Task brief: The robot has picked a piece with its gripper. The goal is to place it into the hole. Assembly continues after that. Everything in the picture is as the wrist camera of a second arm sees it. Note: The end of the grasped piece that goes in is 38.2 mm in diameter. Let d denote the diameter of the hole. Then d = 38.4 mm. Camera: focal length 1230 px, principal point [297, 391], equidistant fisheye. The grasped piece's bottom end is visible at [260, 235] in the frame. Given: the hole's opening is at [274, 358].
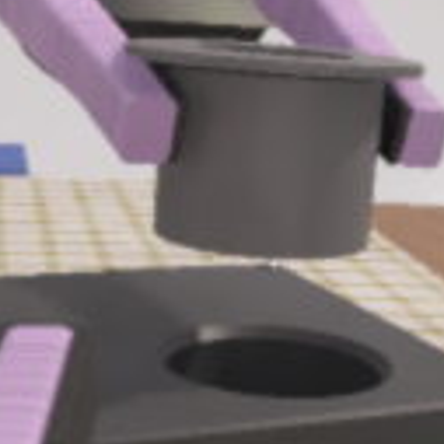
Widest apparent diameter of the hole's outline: 216 px
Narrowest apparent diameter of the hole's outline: 65 px
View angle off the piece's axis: 78.3°
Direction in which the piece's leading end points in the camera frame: [-0.08, 0.94, 0.32]
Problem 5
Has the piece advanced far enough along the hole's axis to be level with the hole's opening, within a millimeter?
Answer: No
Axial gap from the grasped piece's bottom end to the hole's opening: 21.0 mm
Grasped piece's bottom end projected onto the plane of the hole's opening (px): [252, 348]
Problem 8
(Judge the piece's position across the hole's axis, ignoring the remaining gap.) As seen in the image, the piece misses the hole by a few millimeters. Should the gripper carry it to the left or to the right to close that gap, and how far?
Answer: To the right, 4.1 mm
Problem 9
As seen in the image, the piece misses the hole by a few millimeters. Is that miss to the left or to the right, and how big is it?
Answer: To the left, 4.1 mm
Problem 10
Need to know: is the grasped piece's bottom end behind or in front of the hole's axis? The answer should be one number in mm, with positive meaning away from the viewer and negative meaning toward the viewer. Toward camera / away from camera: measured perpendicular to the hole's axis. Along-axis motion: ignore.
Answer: 4.7
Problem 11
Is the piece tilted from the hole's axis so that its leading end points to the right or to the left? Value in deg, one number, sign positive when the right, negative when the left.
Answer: 0.0
